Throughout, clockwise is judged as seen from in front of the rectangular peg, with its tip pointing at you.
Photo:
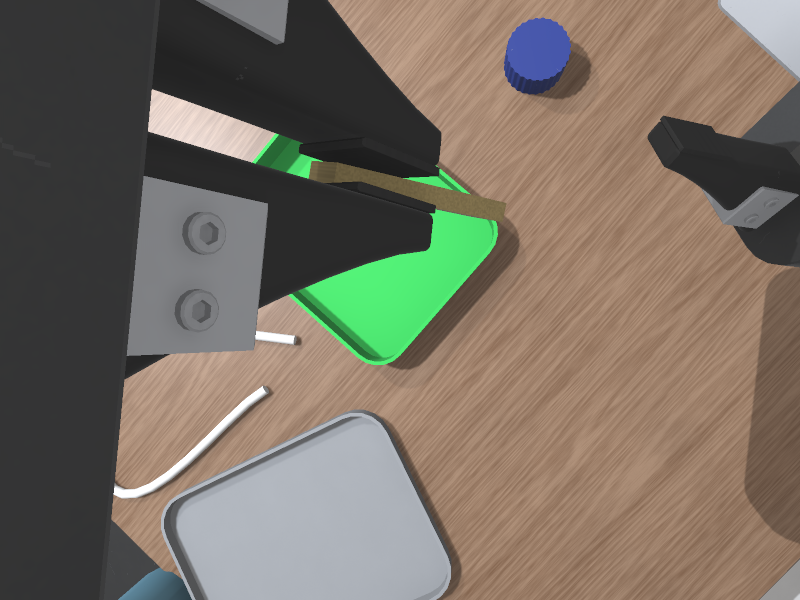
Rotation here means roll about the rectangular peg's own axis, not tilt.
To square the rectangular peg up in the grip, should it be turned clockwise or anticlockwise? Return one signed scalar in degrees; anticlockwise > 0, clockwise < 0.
-9

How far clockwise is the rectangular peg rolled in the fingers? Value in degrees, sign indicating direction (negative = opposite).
-9
